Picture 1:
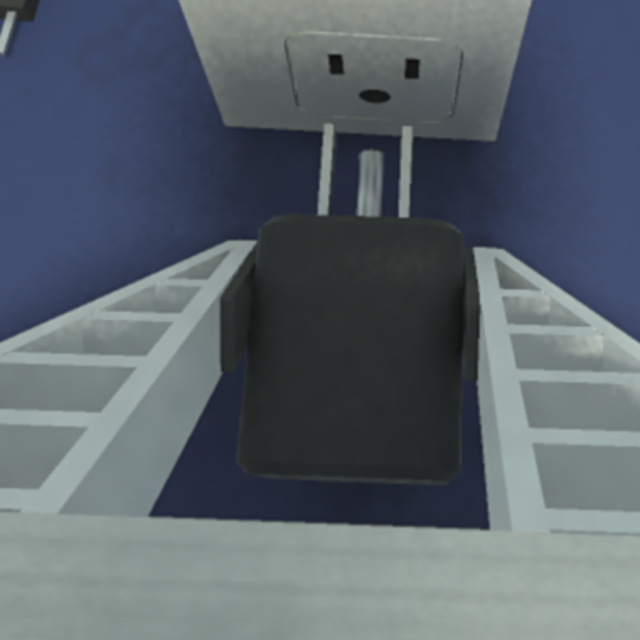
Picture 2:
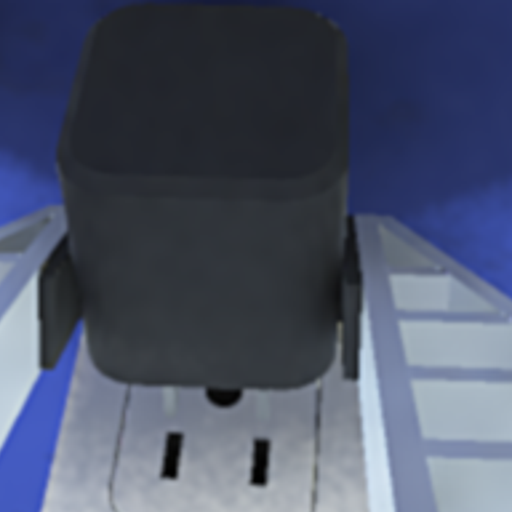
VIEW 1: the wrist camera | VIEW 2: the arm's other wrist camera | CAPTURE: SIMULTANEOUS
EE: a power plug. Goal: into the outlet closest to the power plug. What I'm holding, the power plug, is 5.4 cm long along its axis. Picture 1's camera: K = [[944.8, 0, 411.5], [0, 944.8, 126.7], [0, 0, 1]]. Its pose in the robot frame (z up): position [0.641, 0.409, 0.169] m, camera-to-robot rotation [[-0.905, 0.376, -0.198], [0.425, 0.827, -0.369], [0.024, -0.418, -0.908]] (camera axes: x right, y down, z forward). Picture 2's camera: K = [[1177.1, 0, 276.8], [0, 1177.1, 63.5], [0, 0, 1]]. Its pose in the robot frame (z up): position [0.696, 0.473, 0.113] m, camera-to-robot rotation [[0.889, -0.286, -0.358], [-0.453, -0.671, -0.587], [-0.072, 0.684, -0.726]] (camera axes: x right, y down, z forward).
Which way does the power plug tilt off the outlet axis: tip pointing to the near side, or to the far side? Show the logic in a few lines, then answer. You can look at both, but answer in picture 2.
Tip at (221, 369)
50 mm back along its center line: (210, 111)
If it were straight, that would be at (215, 127)
The difference has a component of 17.2 px to the far side
At about 6.29 px/mm, that's 17.2 / 6.29 = 2.7 mm
Its back end leans asin(2.7 / 50) = 3° that way, so its tip points to the near side
Answer: near side
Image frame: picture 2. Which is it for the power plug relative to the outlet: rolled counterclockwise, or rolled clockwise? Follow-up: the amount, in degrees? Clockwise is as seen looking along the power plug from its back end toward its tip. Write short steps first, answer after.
Across its tip, its midline runs from (171, 367) to (271, 371)
Matched to the outlet, that would run from (172, 366) to (270, 372)
So it's rolled about 2° counterclockwise
Answer: counterclockwise, 2 degrees
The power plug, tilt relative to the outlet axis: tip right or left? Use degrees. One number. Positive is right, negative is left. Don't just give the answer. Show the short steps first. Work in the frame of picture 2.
Tip at (221, 369)
50 mm back along its center line: (210, 111)
If it were straight, that would be at (215, 127)
The difference has a component of 4.6 px left
At about 8.75 px/mm, that's 4.6 / 8.75 = 0.5 mm
Its back end leans asin(0.5 / 50) = 1° that way, so its tip points right
Answer: 1
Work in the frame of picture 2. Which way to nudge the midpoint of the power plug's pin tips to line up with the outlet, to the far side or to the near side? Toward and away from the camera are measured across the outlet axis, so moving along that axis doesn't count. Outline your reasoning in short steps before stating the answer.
Picture 2: tip at (221, 369), outlet at (220, 426)
Picture 1: tip at (371, 141), outlet at (374, 81)
Let g be the gap along the axis, d the offset away from picture 2's camera, and s the offset to the right in picture 2
s ≈ 0.4 mm
In picture 2 it looks 7.8 mm out along the axis: 0.49 g + 0.87 d = 7.8
In picture 1 it looks 10.3 mm out along the axis: 0.89 g + 0.45 d + 0.08 s = 10.3
Solving: g = 9.8 mm, d = 3.5 mm
Answer: near side
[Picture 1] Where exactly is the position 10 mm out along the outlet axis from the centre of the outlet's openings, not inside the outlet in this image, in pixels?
(370, 133)
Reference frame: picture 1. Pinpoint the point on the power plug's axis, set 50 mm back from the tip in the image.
(354, 450)
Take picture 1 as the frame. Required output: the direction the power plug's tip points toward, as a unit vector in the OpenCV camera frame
[0.04, -0.93, 0.37]
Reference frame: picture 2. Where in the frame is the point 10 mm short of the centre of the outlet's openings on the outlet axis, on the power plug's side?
(219, 389)
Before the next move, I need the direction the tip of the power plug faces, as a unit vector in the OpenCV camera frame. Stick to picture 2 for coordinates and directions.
[-0.01, 0.76, 0.65]
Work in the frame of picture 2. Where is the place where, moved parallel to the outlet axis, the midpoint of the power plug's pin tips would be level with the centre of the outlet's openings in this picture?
(222, 405)
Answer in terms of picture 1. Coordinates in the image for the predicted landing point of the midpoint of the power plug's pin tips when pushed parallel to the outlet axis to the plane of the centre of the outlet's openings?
(374, 89)
